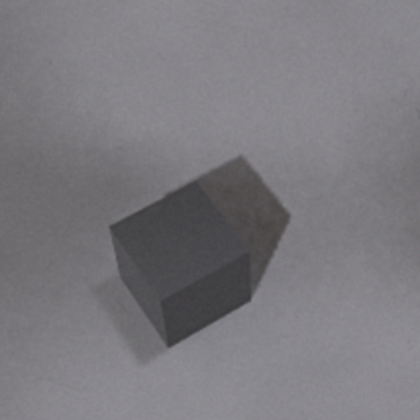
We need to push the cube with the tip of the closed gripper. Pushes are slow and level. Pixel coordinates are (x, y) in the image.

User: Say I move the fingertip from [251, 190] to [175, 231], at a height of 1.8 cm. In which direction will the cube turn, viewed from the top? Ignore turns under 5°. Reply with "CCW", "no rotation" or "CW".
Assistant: CCW

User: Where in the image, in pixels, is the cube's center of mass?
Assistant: [182, 264]

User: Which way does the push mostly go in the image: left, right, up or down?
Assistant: left
